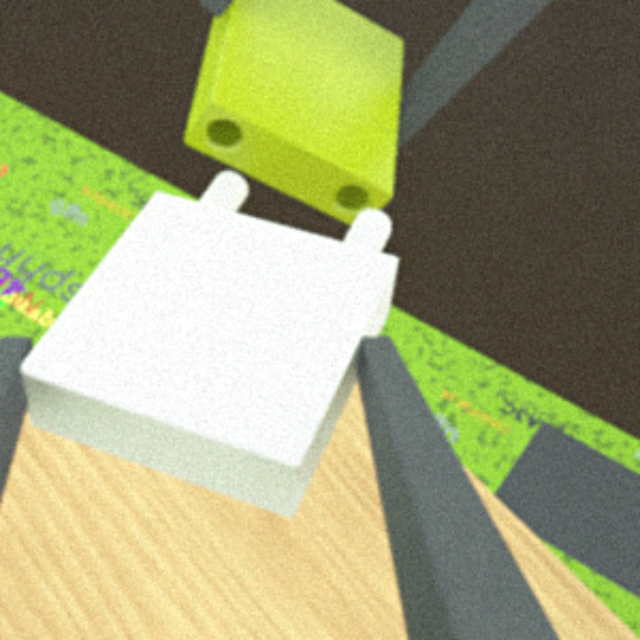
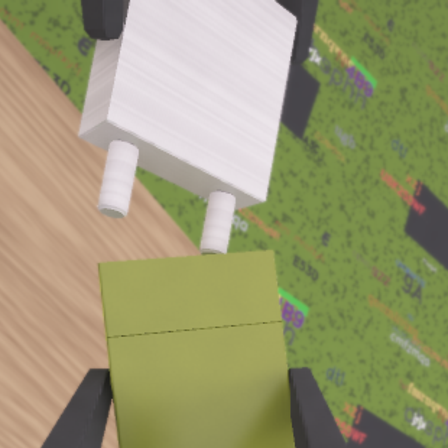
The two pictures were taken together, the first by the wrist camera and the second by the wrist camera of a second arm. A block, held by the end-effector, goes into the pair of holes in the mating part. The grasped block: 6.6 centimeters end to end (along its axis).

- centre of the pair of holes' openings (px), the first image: (289, 168)
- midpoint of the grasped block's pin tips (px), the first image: (302, 203)
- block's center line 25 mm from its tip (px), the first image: (254, 282)
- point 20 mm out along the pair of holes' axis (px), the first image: (277, 244)
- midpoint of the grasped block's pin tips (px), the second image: (164, 235)
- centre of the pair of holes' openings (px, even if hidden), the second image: (184, 263)
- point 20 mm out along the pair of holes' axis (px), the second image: (175, 180)
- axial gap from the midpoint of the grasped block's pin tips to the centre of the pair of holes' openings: 6.9 mm
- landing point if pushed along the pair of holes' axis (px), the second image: (168, 264)
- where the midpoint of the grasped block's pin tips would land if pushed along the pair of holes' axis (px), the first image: (306, 178)

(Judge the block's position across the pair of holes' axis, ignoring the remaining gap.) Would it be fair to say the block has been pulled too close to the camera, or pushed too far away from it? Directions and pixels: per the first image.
pushed

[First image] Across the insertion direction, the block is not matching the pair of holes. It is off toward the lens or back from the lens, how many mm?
Back from the lens, 1.9 mm.

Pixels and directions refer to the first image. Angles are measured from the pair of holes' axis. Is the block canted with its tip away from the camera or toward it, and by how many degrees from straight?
Tip away from the camera, 7.6°

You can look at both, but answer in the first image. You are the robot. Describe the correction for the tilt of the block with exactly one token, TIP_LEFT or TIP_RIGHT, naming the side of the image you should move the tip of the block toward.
TIP_LEFT

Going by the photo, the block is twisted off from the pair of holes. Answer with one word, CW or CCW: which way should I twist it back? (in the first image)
CW

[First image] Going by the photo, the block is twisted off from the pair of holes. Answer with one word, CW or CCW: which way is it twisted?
CCW

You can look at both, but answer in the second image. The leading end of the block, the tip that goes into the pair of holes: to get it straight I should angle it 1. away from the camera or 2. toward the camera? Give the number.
1

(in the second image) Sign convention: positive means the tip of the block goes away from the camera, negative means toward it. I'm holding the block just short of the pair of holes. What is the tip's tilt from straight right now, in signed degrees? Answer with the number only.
-2.0
